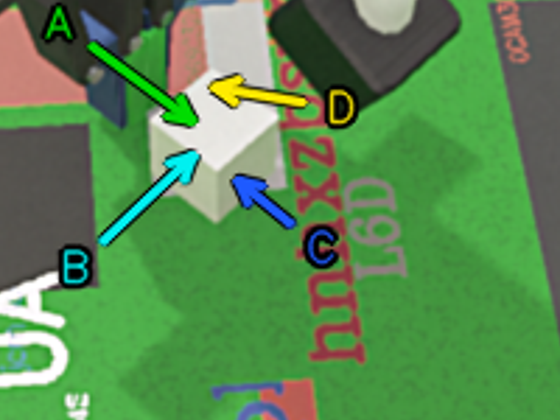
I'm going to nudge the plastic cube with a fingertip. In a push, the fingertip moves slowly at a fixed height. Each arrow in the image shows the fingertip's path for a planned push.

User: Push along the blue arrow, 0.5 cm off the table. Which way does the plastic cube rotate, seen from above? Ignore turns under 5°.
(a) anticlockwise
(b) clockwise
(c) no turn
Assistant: c
